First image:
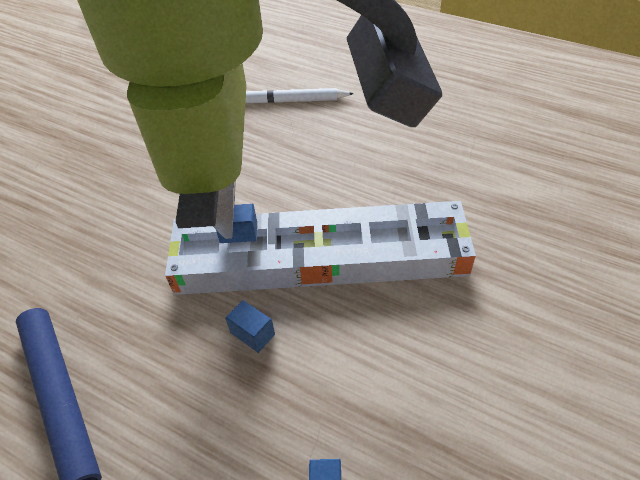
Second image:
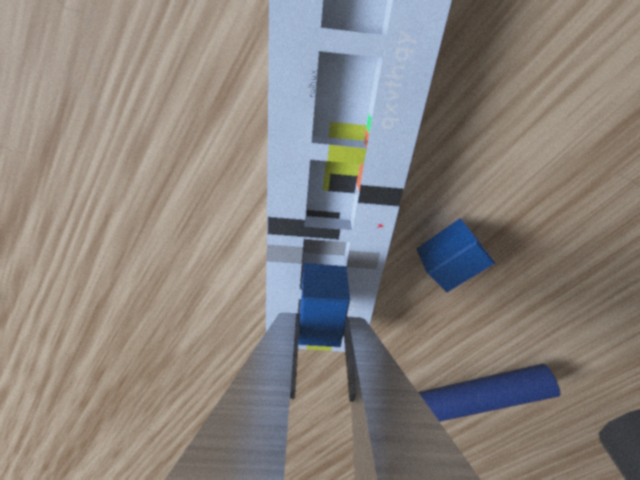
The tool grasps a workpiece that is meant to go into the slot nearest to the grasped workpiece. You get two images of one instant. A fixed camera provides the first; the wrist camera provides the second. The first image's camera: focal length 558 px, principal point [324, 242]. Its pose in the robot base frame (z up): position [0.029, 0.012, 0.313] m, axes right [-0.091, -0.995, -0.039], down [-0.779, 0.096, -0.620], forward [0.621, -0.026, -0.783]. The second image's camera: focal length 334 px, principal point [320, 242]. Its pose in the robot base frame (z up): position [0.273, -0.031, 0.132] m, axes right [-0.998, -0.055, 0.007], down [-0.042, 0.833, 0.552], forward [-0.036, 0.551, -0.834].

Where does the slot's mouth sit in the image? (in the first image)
[247, 240]
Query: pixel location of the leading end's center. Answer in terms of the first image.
[239, 233]
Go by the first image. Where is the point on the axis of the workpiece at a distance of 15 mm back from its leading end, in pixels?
[235, 218]
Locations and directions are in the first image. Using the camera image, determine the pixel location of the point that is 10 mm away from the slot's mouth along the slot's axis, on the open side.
[245, 230]
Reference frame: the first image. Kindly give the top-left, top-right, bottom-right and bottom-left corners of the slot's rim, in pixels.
[228, 231], [267, 228], [266, 250], [226, 252]
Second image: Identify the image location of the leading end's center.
[322, 286]
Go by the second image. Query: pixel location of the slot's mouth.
[323, 267]
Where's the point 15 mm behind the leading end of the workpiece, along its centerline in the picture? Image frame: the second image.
[322, 314]
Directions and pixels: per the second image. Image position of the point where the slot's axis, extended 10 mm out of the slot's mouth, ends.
[323, 282]
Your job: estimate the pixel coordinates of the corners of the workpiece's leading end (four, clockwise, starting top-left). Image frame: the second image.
[306, 263], [343, 266], [336, 308], [302, 306]
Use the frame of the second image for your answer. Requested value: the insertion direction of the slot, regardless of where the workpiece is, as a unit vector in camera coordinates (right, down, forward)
[-0.01, -0.55, 0.83]
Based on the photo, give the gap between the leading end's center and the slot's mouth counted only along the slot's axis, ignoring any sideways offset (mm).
7.5
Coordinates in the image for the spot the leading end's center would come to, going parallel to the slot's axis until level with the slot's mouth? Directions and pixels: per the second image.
[321, 275]
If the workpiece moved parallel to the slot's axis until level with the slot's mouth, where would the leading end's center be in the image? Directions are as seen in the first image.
[240, 240]
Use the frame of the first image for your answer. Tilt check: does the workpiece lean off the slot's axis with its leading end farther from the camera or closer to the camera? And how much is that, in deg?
0 degrees
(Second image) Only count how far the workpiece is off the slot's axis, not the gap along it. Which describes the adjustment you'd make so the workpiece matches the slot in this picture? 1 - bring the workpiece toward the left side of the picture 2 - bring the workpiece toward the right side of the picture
2
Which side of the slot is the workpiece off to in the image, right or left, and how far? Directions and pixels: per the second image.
Left, 0.7 mm
